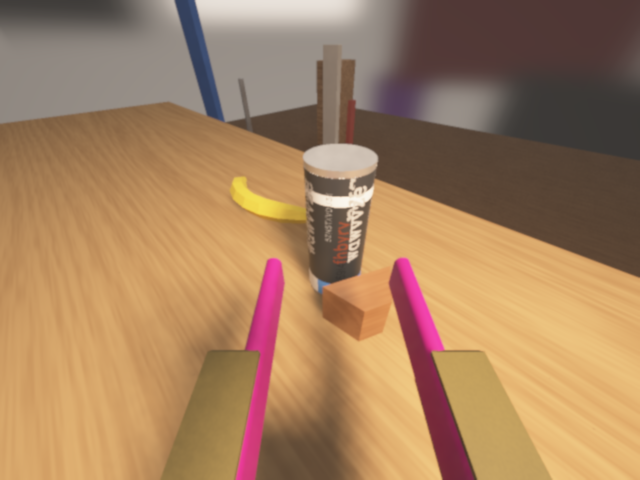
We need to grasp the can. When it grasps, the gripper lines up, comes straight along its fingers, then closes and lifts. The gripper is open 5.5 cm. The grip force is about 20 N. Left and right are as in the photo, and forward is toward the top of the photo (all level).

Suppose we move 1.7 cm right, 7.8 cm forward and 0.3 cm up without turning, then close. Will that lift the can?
No.

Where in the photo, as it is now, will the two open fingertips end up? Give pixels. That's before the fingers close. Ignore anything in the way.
[317, 193] and [389, 192]

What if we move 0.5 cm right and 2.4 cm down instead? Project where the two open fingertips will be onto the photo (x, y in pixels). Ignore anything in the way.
[296, 300] and [391, 300]

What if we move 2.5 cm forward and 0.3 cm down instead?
[288, 244] and [380, 244]

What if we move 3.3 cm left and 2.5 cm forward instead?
[233, 240] and [325, 240]

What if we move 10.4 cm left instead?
[83, 273] and [189, 273]

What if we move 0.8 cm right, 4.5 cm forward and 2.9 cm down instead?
[306, 253] and [380, 253]

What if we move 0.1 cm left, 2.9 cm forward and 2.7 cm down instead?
[290, 266] and [371, 266]

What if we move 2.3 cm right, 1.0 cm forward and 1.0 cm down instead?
[326, 269] and [423, 269]

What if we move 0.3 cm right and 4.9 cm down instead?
[296, 323] and [381, 323]
